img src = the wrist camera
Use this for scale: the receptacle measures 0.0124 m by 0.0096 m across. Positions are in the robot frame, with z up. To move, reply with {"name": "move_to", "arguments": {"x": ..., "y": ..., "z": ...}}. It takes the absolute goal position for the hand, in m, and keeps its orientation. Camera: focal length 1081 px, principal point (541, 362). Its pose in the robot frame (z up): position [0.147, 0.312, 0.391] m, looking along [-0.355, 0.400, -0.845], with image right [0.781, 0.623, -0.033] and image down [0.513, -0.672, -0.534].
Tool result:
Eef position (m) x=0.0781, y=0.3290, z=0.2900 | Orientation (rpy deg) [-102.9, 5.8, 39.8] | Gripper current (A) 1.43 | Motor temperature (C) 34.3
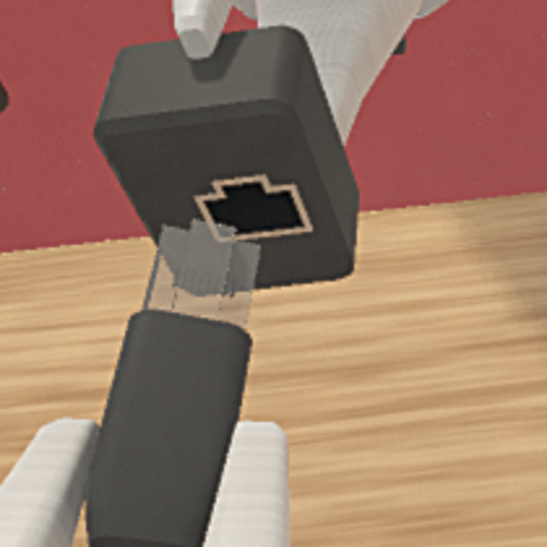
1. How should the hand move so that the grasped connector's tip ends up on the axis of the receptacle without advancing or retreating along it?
{"name": "move_to", "arguments": {"x": 0.0799, "y": 0.3295, "z": 0.2813}}

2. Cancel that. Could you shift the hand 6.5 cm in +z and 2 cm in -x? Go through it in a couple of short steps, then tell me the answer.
Now at x=0.0781, y=0.3290, z=0.2900
Move by x=-0.0200, y=0.0000, z=0.0650
x: 0.0781 - 0.0200 = 0.0581
y: 0.3290 + 0.0000 = 0.3290
z: 0.2900 + 0.0650 = 0.3550
=> {"name": "move_to", "arguments": {"x": 0.0581, "y": 0.3290, "z": 0.3550}}
